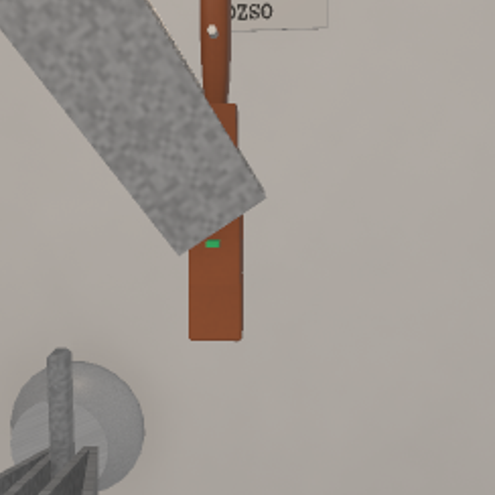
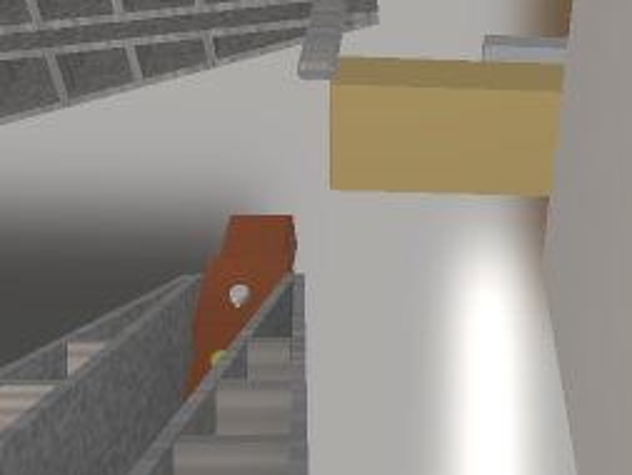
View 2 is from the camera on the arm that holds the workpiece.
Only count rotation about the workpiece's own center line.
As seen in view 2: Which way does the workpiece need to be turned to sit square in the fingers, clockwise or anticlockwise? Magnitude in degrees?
0°
